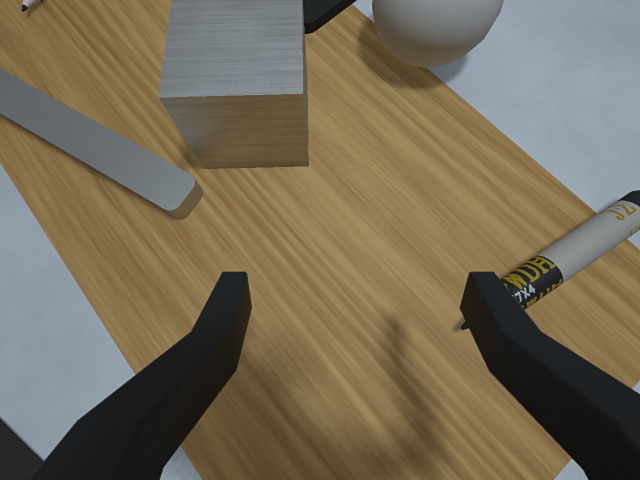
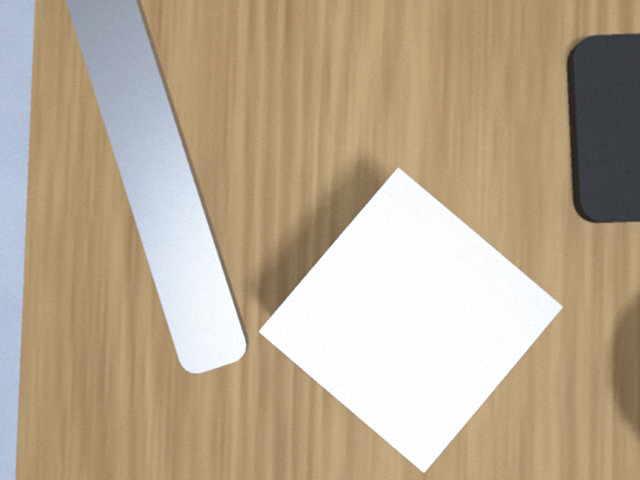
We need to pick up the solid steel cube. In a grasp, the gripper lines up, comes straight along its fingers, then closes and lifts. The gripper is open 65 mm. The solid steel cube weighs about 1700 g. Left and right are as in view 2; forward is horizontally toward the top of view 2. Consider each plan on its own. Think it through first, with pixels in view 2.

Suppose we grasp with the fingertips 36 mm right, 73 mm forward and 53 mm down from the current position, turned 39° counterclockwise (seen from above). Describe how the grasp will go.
Open fingertips: (287, 441) and (486, 452)
Their height above the table: 21 mm
Way in: clear.
The fingers overlap it by 3 mm from their tips.
They meet a corner or a slope.
That's too steep for friction to hold.
Answer: It slips out as the fingers close.

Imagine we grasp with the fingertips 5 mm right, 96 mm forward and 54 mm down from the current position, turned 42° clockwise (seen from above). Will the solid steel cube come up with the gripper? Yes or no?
Open fingertips: (283, 278) and (304, 476)
Their height above the table: 20 mm
Way in: clear.
The fingers overlap it by 14 mm from their tips.
They meet a corner or a slope.
That's too steep for friction to hold.
Answer: No
